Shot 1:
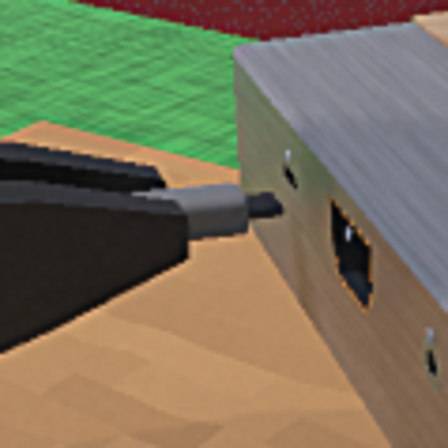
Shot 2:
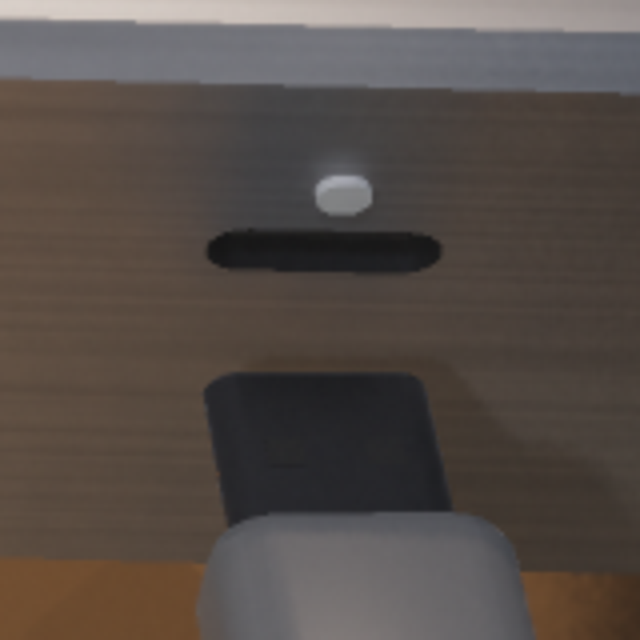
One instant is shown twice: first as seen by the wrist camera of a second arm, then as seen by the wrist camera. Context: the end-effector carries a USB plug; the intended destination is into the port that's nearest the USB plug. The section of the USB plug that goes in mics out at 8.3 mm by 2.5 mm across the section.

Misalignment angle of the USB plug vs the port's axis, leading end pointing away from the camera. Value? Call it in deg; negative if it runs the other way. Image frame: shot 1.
+3
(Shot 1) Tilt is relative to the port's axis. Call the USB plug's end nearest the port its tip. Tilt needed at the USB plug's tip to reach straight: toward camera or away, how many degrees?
Toward, 3°
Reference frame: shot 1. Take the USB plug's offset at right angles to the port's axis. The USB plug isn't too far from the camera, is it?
Yes, it is.
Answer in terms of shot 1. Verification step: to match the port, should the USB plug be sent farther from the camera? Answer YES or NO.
NO
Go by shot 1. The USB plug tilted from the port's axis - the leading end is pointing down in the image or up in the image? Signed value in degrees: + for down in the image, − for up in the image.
+2
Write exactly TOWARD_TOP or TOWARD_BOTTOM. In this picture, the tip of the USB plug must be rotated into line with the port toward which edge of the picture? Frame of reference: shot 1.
TOWARD_TOP
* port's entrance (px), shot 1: (289, 176)
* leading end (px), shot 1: (277, 203)
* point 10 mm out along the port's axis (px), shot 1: (237, 184)
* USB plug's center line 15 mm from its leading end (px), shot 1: (199, 212)
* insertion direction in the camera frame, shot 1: [0.98, -0.14, 0.17]
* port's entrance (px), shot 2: (323, 251)
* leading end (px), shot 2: (312, 386)
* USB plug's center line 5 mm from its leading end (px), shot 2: (339, 512)
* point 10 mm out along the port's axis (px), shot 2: (367, 514)
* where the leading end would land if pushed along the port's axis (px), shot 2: (302, 321)
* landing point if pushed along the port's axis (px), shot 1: (291, 201)
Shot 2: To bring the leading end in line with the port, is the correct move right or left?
right
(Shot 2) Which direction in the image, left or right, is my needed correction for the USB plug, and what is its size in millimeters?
Right, 1.2 mm
